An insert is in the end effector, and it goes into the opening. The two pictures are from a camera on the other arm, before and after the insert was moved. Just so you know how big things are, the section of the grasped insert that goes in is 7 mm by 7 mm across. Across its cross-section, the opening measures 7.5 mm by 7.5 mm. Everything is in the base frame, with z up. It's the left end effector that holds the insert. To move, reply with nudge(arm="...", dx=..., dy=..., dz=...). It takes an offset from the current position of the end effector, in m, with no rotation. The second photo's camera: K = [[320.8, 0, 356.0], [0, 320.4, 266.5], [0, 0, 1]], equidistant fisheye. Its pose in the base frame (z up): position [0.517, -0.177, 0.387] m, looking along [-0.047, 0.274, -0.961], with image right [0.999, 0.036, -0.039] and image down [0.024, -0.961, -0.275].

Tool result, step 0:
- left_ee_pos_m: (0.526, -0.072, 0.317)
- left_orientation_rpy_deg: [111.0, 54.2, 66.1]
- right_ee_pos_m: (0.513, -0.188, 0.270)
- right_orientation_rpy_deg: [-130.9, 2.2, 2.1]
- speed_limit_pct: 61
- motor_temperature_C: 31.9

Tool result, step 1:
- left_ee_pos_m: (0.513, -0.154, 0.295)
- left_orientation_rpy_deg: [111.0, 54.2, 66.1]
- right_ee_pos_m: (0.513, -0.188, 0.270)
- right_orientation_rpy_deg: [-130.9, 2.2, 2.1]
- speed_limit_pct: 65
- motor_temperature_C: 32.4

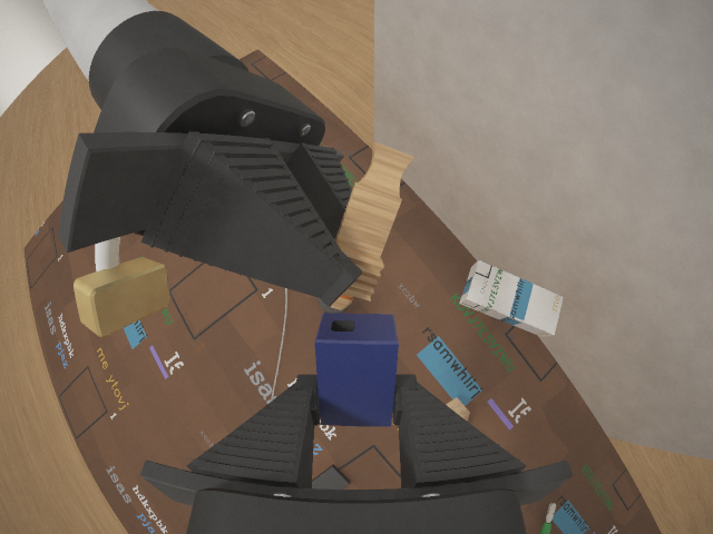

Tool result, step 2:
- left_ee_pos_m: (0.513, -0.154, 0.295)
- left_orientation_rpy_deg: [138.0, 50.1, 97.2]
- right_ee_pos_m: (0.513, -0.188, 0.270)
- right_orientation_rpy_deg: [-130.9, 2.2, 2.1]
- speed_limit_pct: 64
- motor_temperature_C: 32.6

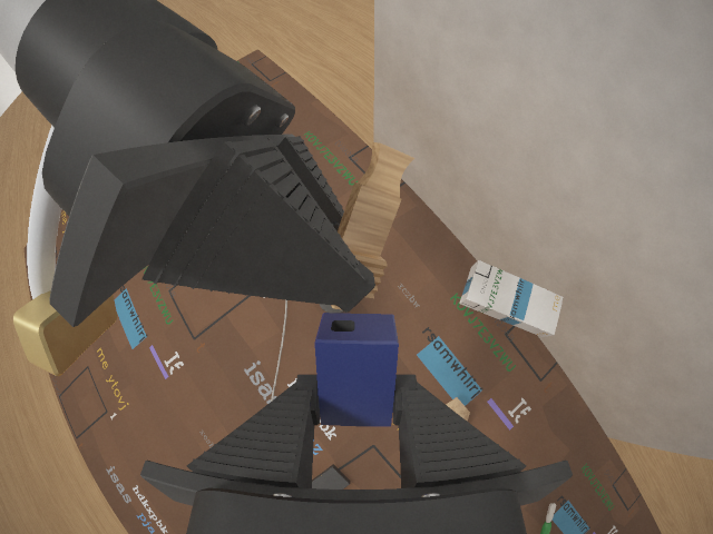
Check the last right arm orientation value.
[-130.9, 2.2, 2.1]
